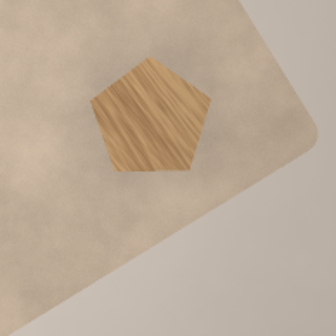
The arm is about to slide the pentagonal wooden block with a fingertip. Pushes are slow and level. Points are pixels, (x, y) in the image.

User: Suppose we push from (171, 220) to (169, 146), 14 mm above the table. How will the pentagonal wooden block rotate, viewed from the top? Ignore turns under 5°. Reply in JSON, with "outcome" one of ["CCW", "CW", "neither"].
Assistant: {"outcome": "CCW"}
